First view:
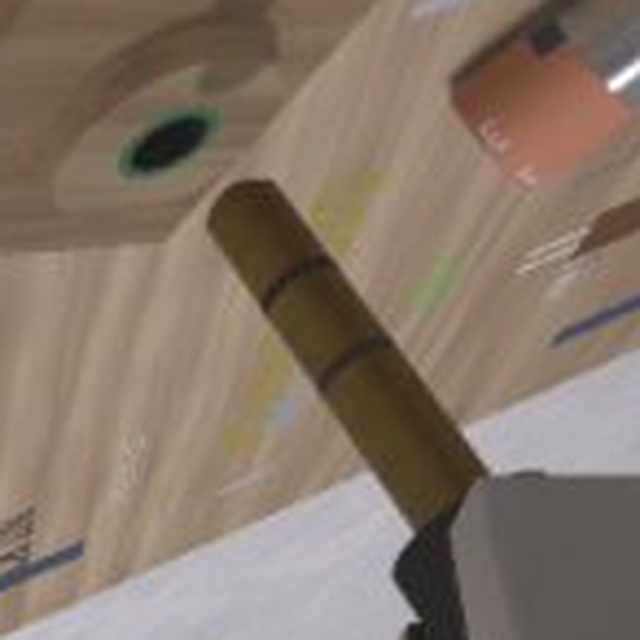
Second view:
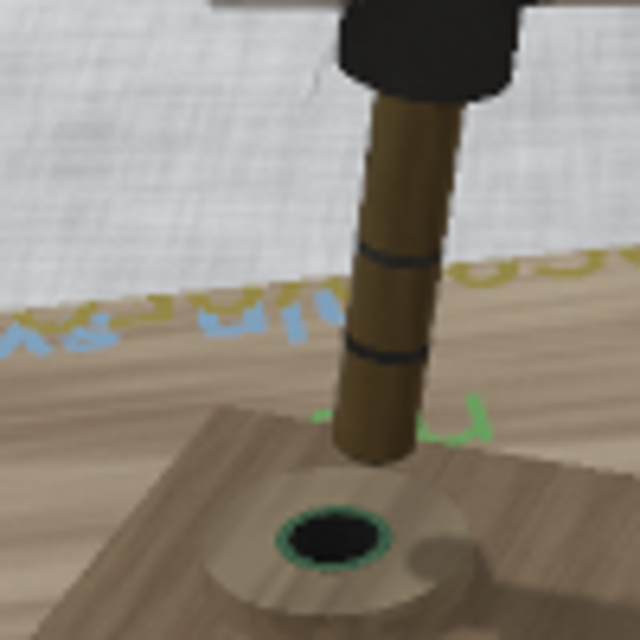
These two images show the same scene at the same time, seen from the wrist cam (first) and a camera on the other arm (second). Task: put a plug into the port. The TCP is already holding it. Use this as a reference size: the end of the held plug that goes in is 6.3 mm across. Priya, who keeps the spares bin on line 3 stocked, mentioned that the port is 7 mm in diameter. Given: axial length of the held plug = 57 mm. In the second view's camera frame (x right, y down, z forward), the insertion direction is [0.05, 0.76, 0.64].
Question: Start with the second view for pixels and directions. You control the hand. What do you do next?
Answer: Swing the plug's back end 9° left, pivoting on its tip. Shift the plug 3 mm left and 1 mm away from the camera. Then push it straight in.
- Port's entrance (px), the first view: [169, 143]
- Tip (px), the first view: [236, 199]
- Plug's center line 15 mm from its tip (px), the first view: [344, 350]
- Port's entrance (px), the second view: [334, 538]
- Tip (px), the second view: [371, 450]
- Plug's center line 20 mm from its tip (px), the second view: [405, 202]
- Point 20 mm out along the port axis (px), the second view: [320, 304]
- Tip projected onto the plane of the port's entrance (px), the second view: [376, 542]
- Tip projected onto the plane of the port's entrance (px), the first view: [186, 117]
